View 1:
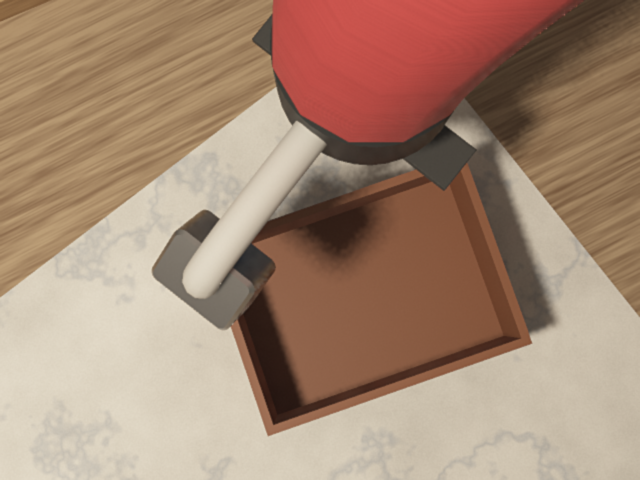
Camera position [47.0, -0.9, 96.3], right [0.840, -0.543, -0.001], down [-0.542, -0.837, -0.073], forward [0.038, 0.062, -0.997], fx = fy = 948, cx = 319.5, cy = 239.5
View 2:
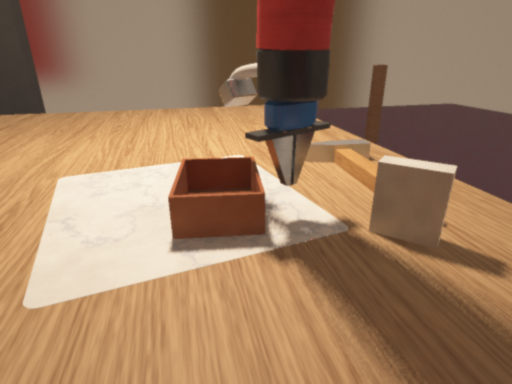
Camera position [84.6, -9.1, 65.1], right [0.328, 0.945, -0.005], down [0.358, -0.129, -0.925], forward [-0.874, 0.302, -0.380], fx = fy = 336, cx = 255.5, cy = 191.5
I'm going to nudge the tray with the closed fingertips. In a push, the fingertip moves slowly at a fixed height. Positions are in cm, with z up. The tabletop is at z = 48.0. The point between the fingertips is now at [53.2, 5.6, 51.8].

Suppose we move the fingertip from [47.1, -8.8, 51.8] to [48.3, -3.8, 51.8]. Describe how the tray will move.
It slides along with almost no turn.
